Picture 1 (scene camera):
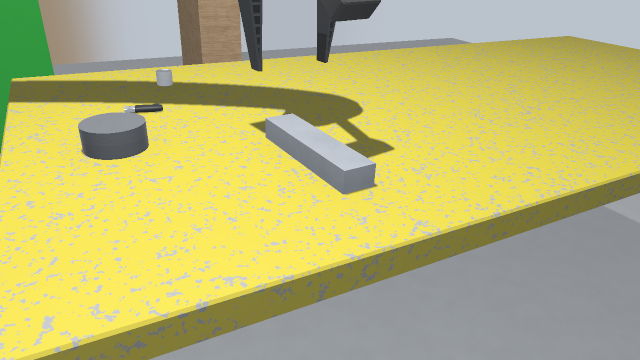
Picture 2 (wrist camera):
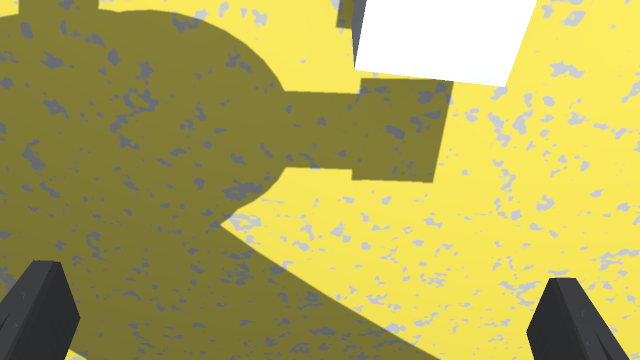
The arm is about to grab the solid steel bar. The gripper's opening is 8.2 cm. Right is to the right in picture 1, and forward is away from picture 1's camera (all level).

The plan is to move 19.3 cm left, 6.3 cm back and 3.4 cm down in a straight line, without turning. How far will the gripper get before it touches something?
All the way
